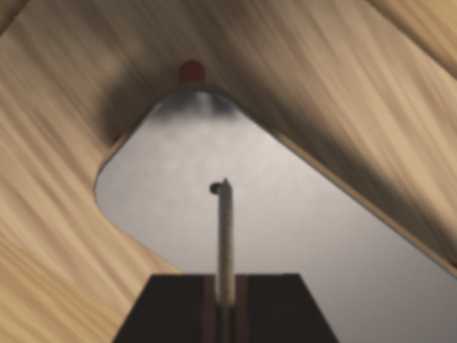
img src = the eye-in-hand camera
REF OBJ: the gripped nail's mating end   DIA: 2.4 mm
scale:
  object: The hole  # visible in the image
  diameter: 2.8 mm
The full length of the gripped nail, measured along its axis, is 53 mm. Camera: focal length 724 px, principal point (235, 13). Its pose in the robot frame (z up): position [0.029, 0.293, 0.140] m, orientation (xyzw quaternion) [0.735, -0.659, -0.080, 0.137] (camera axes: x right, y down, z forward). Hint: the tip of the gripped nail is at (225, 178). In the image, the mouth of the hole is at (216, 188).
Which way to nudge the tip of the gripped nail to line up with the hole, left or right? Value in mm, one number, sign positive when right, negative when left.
-2
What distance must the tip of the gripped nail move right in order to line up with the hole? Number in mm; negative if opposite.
-2
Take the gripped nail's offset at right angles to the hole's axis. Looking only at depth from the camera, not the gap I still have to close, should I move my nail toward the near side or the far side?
Toward the far side.
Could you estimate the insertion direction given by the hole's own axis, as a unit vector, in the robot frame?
[0.00, 0.00, -1.00]
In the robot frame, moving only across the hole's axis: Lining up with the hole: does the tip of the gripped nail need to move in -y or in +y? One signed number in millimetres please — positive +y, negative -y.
0
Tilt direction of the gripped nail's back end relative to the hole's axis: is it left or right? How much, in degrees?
left, 3 deg
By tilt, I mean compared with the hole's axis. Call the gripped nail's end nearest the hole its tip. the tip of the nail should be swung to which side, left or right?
left
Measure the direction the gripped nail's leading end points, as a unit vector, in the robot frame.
[0.02, -0.05, -1.00]
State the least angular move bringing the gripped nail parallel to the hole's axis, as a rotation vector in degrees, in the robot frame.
[3, 1, 0]
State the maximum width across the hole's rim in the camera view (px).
15 px
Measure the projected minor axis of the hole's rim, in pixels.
13 px
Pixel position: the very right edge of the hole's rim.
(224, 187)
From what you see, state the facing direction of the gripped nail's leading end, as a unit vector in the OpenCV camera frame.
[-0.01, -0.32, 0.95]
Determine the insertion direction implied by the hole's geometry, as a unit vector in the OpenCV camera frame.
[-0.06, -0.31, 0.95]
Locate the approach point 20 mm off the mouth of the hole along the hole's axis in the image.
(221, 258)
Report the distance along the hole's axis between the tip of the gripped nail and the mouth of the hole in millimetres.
12 mm
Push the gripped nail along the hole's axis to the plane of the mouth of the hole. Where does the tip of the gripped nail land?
(222, 143)
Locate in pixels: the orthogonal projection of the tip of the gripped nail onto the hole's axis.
(219, 226)
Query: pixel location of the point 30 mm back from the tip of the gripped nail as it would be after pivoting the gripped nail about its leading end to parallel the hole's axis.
(237, 308)
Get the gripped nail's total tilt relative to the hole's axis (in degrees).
3 deg
